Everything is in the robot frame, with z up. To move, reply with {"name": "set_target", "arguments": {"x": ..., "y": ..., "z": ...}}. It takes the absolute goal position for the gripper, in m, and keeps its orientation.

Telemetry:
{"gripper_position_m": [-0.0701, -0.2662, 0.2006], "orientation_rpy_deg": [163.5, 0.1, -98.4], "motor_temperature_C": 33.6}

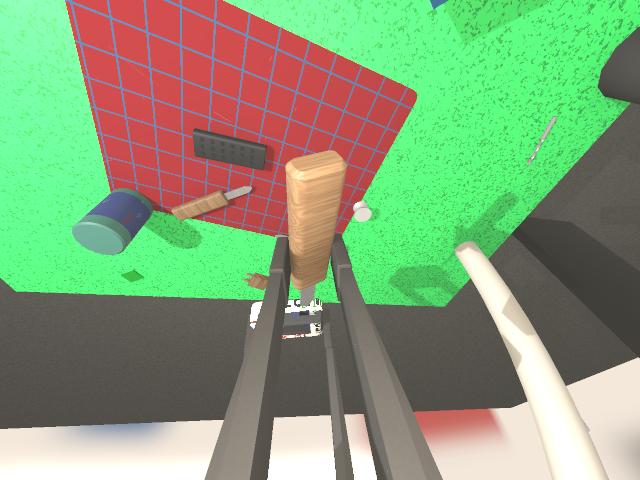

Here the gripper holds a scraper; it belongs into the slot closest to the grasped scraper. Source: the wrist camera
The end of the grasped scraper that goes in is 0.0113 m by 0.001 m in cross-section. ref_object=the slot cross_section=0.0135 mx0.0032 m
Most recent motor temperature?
33.6 C
